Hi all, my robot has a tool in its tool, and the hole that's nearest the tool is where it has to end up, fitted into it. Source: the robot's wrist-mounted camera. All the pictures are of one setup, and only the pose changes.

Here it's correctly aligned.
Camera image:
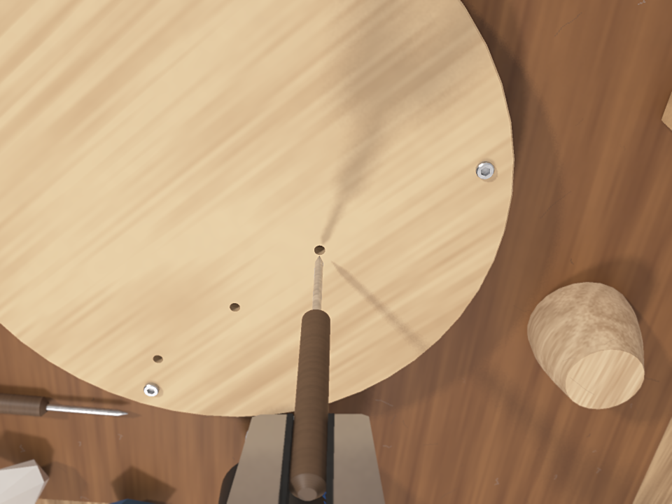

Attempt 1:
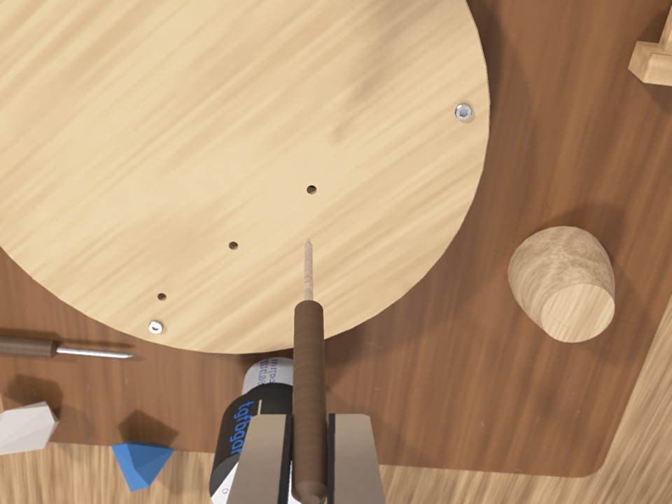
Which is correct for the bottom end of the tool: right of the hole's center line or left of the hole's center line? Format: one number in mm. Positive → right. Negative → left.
0

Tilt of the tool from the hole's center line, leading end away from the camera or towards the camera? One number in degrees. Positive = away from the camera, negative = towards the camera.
-5
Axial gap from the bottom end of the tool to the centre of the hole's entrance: 26 mm

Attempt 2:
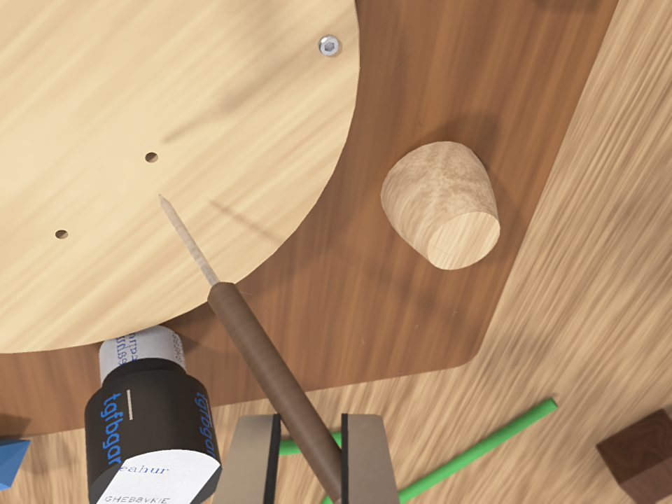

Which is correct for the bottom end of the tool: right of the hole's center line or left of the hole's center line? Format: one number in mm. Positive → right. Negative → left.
0

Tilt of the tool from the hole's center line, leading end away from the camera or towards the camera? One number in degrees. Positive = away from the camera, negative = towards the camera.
-16
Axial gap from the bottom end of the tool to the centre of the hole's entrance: 11 mm

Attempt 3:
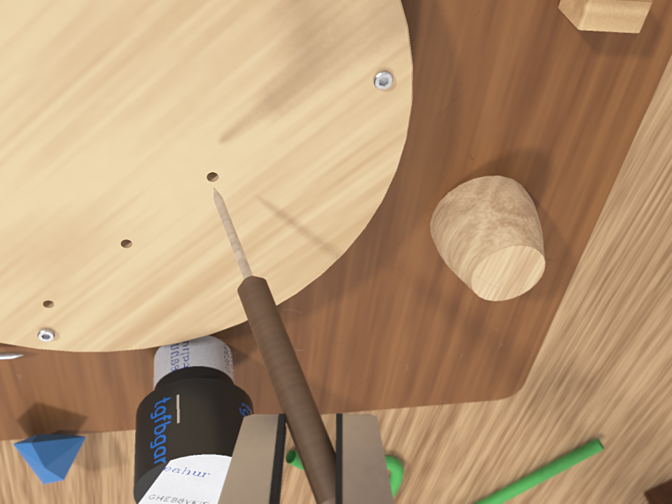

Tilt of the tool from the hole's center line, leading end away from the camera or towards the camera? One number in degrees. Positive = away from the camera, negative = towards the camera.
-14
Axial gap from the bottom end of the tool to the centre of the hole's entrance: 10 mm

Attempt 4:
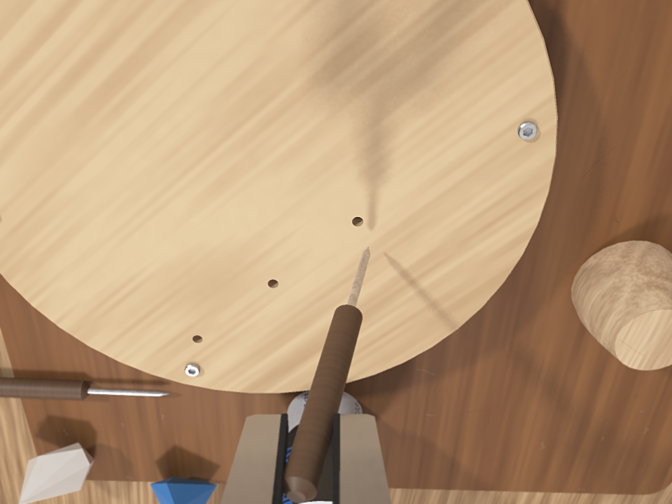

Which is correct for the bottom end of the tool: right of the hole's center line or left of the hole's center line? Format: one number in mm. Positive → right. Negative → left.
2

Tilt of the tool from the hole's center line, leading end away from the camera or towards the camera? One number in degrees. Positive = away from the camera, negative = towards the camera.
0
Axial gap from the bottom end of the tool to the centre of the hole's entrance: 4 mm

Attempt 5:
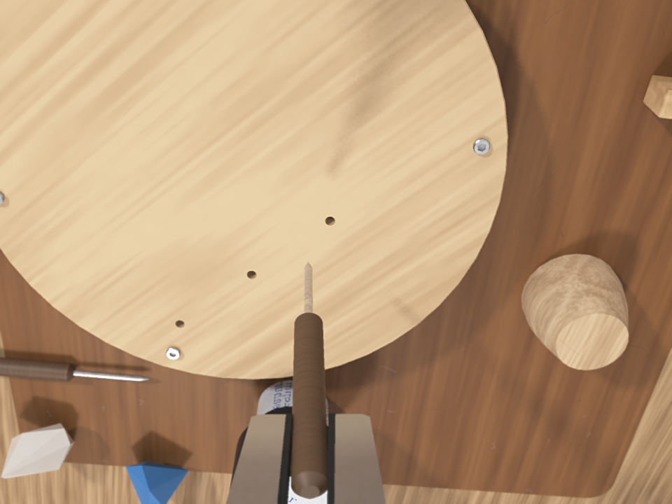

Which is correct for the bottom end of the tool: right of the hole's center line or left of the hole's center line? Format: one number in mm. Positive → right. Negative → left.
-6

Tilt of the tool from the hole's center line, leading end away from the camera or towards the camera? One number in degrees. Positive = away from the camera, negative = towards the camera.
2
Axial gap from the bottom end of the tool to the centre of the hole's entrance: 23 mm

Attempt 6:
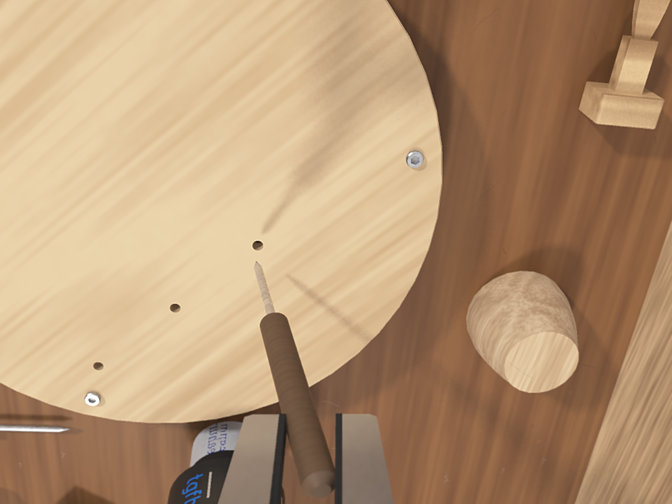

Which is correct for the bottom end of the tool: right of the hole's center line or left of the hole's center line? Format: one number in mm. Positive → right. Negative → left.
0

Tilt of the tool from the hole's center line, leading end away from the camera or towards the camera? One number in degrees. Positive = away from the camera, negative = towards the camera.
-1
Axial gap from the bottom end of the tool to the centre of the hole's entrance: 7 mm
